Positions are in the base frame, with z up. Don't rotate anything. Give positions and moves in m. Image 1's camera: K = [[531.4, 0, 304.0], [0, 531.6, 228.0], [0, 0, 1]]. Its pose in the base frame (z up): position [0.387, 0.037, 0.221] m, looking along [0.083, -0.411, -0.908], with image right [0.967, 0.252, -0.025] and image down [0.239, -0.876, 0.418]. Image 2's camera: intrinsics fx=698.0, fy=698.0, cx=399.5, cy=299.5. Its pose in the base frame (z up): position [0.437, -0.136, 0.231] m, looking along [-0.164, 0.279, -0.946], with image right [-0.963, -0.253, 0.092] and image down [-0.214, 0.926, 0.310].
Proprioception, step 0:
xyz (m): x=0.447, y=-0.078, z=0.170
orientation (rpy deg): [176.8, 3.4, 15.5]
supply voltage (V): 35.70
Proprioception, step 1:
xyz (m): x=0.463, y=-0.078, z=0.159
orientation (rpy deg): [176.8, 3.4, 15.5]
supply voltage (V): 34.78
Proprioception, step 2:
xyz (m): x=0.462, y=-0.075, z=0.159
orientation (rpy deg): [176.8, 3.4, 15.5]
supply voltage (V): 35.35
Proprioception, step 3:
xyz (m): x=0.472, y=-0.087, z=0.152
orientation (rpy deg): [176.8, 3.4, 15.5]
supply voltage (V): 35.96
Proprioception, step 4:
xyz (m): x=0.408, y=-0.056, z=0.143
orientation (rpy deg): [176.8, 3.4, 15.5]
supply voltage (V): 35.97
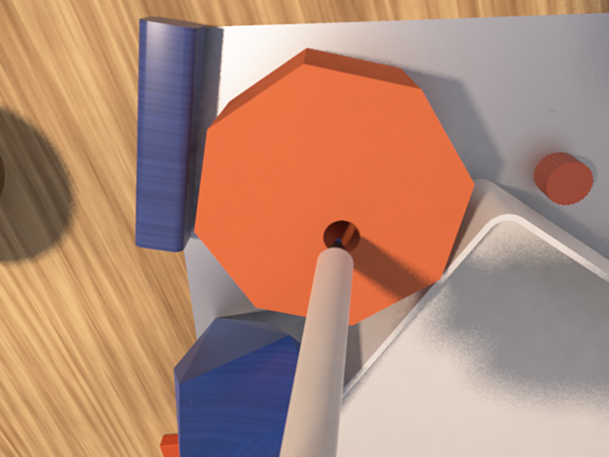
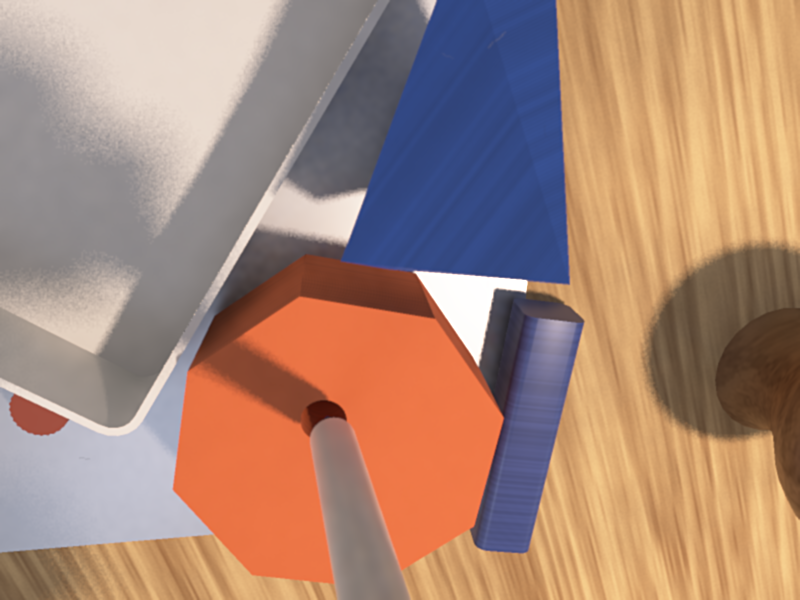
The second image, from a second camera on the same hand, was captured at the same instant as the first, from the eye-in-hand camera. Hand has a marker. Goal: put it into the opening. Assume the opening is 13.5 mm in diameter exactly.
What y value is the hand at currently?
-0.056

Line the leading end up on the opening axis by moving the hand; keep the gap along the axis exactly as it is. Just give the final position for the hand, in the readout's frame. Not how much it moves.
x=0.409, y=-0.055, z=0.143
